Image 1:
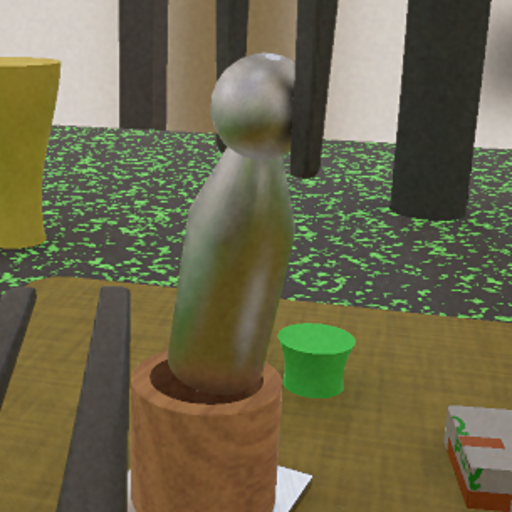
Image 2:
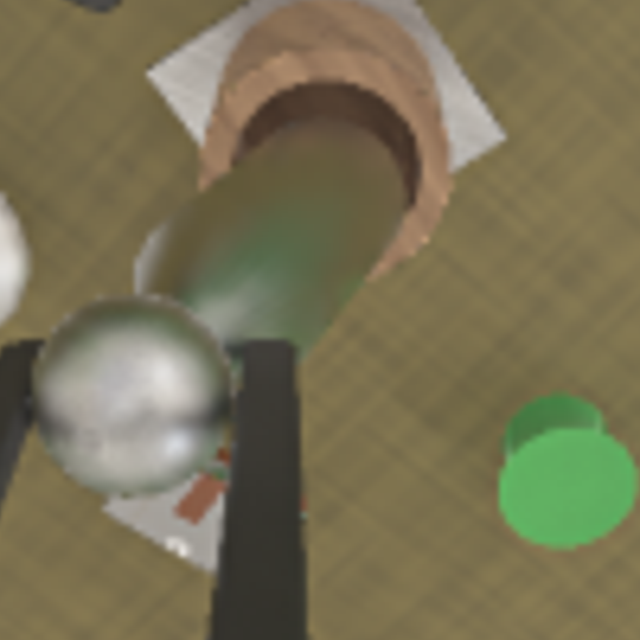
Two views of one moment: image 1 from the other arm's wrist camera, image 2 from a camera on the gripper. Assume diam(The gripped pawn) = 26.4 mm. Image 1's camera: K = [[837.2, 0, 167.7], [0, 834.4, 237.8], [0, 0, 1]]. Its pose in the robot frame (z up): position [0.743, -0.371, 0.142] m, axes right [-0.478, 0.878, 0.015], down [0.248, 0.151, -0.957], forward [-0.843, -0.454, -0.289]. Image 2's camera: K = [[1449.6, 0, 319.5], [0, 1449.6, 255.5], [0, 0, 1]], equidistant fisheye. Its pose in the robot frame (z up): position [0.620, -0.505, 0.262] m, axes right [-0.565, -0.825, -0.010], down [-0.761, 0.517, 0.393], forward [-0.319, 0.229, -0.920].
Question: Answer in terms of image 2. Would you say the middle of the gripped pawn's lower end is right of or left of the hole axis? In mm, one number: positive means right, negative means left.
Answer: 0.2

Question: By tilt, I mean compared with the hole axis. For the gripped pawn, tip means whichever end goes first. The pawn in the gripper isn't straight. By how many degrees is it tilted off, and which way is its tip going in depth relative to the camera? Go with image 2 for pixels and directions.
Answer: 2.0°, tip away from the camera

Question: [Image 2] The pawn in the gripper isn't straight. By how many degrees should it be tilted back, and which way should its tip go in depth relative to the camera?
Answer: 2.0°, tip toward the camera

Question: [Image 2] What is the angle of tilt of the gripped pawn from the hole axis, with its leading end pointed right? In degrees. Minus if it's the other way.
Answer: 16.9

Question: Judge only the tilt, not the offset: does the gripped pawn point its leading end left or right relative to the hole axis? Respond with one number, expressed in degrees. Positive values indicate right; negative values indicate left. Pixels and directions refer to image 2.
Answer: 16.9

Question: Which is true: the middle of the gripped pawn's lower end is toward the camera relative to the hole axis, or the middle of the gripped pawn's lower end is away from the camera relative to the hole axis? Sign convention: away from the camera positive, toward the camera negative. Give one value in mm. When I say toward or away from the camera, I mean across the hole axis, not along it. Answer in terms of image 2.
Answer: 2.7

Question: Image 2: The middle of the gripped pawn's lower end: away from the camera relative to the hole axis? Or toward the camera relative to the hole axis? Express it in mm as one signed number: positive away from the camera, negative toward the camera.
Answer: 2.7
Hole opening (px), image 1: (206, 377)
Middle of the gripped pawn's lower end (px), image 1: (215, 362)
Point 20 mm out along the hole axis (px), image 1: (208, 309)
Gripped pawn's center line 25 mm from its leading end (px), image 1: (228, 289)
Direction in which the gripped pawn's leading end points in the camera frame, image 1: [-0.11, 0.83, 0.54]
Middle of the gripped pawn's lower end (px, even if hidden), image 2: (327, 194)
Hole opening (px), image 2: (326, 171)
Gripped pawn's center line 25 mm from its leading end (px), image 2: (276, 246)
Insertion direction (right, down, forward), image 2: [0.01, -0.39, 0.92]
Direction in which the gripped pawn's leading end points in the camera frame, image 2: [0.30, -0.34, 0.89]
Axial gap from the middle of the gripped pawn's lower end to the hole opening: 3.9 mm
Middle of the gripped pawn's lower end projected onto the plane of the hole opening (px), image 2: (327, 186)
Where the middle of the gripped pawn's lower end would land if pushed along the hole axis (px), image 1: (214, 375)

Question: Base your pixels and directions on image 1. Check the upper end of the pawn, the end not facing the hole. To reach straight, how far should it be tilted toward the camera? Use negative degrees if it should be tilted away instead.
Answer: -15.7°

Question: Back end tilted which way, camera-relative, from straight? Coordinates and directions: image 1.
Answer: Toward the camera.
